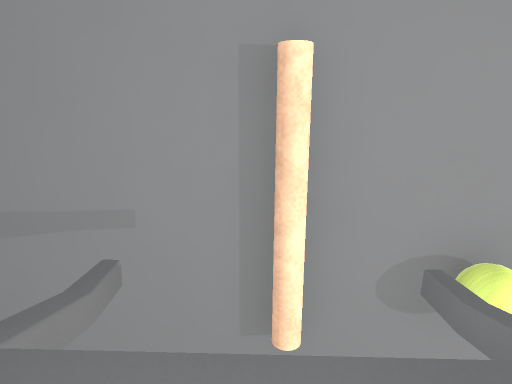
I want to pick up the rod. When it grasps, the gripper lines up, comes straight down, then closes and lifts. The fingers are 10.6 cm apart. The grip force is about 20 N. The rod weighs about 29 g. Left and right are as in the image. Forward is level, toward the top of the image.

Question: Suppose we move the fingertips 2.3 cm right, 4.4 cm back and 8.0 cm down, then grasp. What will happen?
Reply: It's held firmly, and lifts cleanly.

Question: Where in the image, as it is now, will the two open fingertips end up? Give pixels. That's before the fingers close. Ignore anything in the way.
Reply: (215, 278) and (387, 284)

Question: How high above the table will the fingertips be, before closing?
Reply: 0.9 cm

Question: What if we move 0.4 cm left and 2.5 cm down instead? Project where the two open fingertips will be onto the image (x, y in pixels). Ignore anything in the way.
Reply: (133, 245) and (382, 253)
